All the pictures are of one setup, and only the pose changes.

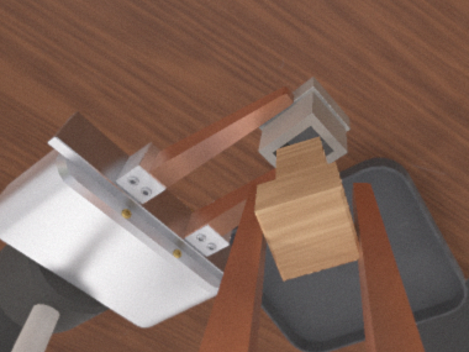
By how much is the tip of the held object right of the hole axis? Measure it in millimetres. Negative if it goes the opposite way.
-0.1
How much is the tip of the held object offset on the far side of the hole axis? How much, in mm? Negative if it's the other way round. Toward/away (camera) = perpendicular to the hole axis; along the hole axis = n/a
0.4
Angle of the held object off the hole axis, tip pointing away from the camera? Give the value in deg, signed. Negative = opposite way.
12
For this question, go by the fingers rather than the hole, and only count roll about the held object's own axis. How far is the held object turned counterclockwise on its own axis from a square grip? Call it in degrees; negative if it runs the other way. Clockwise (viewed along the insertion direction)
17
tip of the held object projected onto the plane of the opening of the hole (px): [302, 152]
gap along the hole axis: 3.1 mm

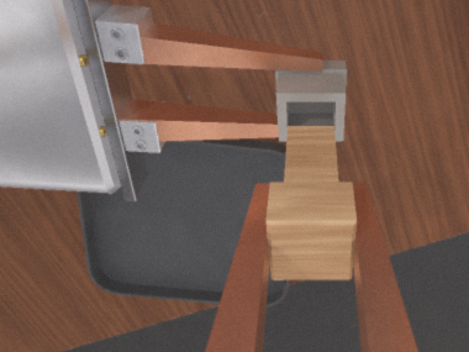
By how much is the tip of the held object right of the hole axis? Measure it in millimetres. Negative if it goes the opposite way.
0.0
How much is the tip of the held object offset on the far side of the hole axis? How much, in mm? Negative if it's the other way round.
0.0
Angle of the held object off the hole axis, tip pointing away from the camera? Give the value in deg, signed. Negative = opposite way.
0
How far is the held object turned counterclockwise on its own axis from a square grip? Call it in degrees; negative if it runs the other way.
0
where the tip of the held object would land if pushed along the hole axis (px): [311, 118]
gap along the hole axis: 17.3 mm

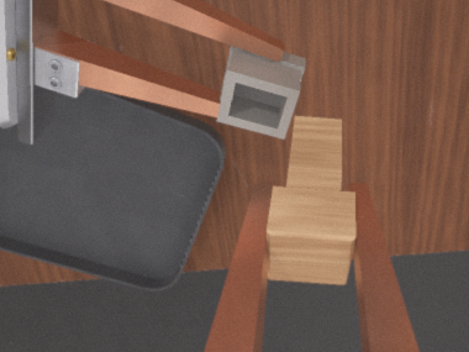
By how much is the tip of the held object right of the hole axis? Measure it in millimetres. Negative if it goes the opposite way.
24.9
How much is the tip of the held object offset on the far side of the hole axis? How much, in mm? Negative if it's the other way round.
2.9
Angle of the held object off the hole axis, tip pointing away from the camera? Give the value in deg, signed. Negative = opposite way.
-8
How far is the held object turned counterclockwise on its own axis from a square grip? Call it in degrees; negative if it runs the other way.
-3
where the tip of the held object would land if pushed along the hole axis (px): [317, 118]
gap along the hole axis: 9.6 mm

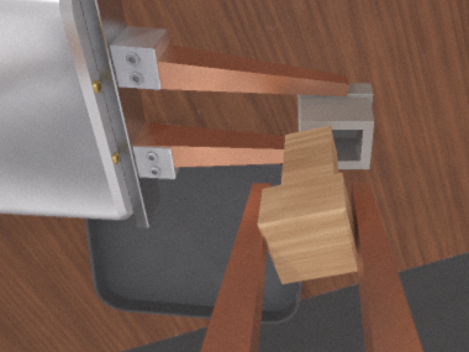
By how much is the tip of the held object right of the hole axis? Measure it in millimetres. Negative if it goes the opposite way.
-10.2
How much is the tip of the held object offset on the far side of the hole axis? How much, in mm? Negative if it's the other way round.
-2.0
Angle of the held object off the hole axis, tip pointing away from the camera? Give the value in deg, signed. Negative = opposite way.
3
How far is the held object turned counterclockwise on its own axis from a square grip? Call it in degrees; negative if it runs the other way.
14
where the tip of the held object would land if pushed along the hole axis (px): [311, 142]
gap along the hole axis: 0.6 mm

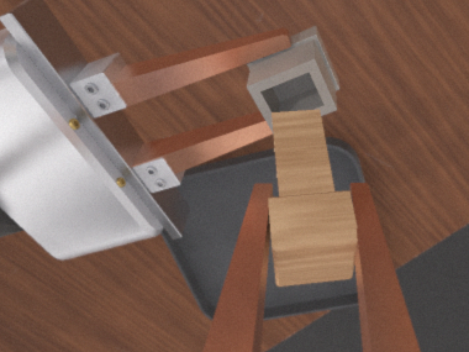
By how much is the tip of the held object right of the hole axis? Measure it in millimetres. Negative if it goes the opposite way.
1.8
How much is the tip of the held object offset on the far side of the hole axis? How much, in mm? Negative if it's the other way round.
5.3
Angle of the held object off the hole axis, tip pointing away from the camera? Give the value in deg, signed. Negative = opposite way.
-14
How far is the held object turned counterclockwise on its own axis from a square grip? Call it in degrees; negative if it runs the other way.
-1
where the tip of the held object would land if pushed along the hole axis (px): [296, 110]
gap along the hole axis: 9.8 mm

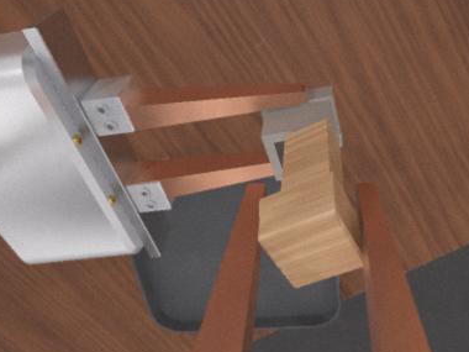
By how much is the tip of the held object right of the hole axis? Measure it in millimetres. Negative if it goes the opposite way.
4.2
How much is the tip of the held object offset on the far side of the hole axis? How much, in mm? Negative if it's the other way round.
-8.5
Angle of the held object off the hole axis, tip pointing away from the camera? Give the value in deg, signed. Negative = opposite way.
0
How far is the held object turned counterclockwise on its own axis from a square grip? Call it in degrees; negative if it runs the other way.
26
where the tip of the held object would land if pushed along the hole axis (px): [312, 136]
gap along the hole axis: 2.7 mm

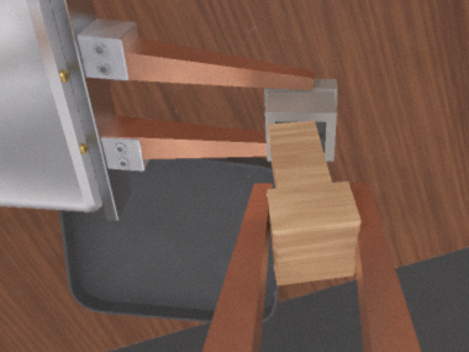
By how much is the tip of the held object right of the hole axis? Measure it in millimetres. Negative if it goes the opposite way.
-3.7
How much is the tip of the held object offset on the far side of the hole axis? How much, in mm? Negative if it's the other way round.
-5.3
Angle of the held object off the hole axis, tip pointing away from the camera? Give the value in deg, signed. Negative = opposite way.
-5
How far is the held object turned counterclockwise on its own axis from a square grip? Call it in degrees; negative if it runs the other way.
0
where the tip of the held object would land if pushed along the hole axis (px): [292, 126]
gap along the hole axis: 7.4 mm

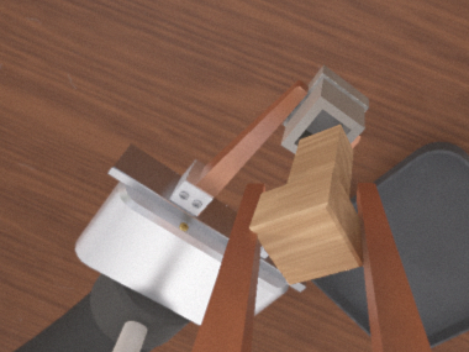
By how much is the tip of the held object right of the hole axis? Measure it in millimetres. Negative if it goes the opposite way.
2.2
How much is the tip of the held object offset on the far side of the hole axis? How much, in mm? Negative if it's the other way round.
-2.7
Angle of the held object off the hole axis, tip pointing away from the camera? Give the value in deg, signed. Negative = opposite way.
0
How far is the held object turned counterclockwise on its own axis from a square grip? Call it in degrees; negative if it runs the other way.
26
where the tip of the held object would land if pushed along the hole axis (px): [327, 131]
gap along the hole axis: 11.3 mm
